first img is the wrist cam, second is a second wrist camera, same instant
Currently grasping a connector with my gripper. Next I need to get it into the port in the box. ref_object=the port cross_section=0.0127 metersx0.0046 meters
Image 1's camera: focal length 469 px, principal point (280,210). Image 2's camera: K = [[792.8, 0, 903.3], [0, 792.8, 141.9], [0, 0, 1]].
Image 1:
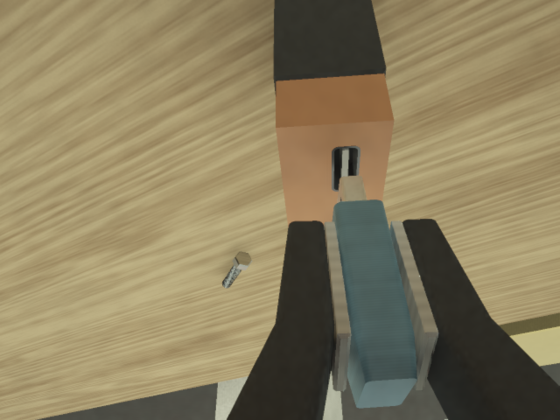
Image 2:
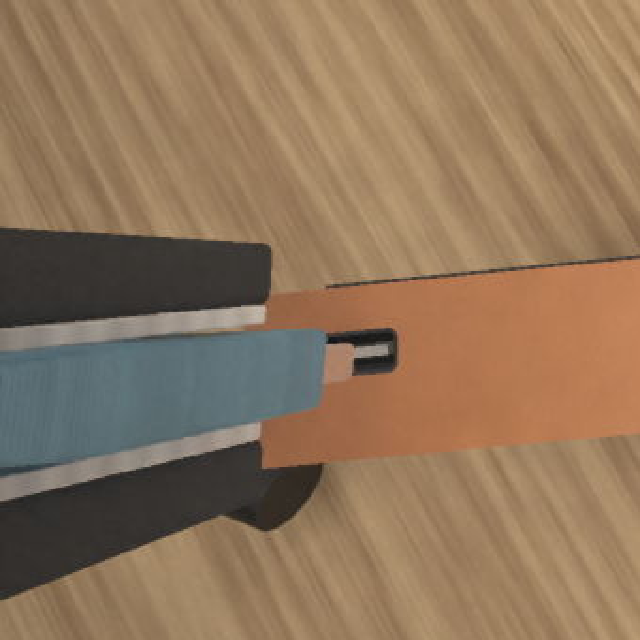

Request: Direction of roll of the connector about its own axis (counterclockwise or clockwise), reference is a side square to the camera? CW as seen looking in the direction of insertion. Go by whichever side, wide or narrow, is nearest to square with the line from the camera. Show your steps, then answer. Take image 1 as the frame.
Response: Across its leading end, its midline runs from (337,196) to (358,195)
Square to the camera, that would run from (337,197) to (358,193)
So it's rolled about 11° clockwise
=> clockwise
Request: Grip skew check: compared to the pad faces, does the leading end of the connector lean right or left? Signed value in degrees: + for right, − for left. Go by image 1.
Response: -3
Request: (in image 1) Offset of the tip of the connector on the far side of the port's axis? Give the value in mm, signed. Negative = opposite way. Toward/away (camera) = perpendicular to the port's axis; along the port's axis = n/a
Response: 0.0
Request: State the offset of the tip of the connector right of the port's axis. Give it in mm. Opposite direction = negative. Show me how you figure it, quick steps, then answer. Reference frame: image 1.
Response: Leading end at (348,195), port at (345,170)
Gap along the axis ≈ 6.7 mm
Pushed straight in, it lands at (345,170)
Its miss has a component of 0.0 px left
Scale that way ≈ 4.99 px/mm
Offset = 0.0 / 4.99 = 0.0 mm
=> 0.0
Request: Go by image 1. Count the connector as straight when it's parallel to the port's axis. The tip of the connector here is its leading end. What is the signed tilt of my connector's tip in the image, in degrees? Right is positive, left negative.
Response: -3°
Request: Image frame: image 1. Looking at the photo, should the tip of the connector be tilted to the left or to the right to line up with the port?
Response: To the right.
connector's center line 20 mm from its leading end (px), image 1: (365,288)
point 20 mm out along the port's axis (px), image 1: (354,254)
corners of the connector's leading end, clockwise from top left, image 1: (339,175), (362,174), (355,214), (335,215)
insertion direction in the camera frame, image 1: [0.00, -0.80, 0.60]
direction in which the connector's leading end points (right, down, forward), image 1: [-0.06, -0.80, 0.60]
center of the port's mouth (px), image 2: (344,354)
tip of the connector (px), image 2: (303,363)
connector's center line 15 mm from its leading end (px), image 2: (186,379)
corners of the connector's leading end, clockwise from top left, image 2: (254,346), (356,343), (353,379), (250,383)
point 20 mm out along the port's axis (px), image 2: (201,384)
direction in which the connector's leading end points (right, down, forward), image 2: [0.03, 0.17, 0.99]
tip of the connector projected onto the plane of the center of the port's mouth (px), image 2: (344,354)
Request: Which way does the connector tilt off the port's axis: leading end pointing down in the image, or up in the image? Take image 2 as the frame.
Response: down
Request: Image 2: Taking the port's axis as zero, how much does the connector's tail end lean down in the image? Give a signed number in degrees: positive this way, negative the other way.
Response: -3
